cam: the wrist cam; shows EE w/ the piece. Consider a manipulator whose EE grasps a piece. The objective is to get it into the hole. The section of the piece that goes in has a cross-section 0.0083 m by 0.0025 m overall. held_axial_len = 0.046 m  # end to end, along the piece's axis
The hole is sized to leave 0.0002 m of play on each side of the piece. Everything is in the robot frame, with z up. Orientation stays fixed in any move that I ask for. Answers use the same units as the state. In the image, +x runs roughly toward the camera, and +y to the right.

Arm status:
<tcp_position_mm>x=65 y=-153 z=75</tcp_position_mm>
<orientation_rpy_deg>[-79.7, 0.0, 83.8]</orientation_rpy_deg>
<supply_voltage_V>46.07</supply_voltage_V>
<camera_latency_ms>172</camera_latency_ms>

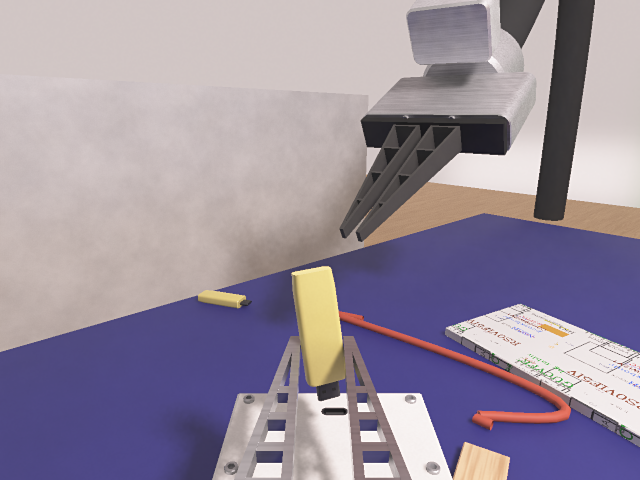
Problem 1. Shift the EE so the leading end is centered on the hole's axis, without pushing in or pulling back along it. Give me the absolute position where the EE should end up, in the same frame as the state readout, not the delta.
x=56 y=-150 z=75
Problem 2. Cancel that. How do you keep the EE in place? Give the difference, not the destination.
x=0 y=0 z=0
